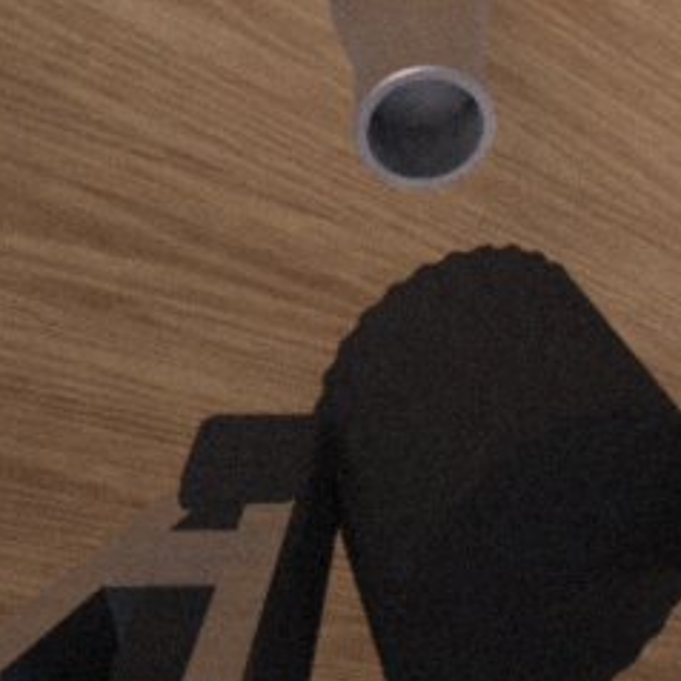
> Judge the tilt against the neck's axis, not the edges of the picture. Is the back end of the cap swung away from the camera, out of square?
No
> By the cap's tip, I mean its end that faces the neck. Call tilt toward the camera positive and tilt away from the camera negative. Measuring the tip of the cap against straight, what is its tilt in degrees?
-5°
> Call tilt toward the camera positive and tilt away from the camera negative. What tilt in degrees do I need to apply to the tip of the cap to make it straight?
+5°
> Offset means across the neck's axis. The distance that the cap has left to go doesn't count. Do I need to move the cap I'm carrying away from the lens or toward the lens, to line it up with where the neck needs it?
I need to move it away from the lens.
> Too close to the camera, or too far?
Too close.
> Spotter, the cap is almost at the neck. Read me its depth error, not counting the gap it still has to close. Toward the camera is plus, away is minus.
+1.0 mm
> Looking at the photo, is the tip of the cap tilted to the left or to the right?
To the left.
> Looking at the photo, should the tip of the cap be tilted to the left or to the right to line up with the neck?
To the right.
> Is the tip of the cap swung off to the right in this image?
No.
